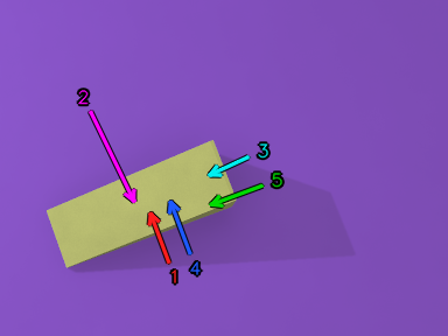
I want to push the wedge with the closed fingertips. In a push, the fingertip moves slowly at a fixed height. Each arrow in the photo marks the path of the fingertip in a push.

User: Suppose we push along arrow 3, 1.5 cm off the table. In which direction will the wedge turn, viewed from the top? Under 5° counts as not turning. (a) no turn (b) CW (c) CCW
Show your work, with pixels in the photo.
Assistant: The push goes from [247, 157] to [210, 174].
In the photo, it goes mostly left.
The center of mass is at [161, 198].
The push's line passes through the center of mass.
Pushing left, through the center of mass, slides it with almost no turn.
Answer: a
